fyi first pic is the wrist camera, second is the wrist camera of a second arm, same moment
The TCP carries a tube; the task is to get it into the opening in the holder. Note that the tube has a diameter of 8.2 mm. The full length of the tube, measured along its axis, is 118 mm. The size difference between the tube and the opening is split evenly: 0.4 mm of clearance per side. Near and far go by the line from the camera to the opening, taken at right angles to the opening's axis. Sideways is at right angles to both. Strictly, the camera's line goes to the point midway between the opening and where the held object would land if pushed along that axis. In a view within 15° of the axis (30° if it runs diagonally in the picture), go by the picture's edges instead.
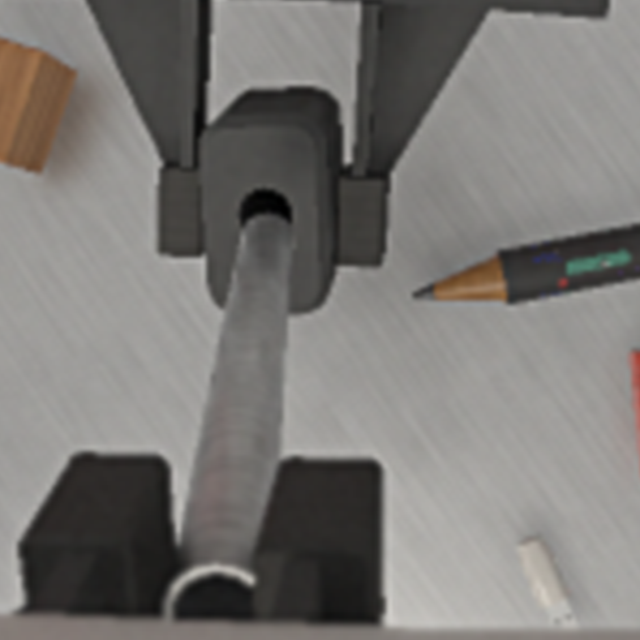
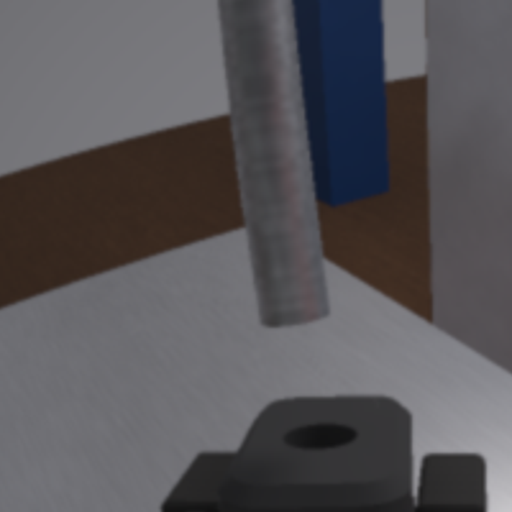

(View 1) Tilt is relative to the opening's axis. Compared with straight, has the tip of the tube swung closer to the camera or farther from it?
farther
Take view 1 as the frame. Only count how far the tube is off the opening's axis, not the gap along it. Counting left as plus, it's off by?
-2.2 mm
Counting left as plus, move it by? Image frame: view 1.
2.2 mm
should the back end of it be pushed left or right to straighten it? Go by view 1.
left
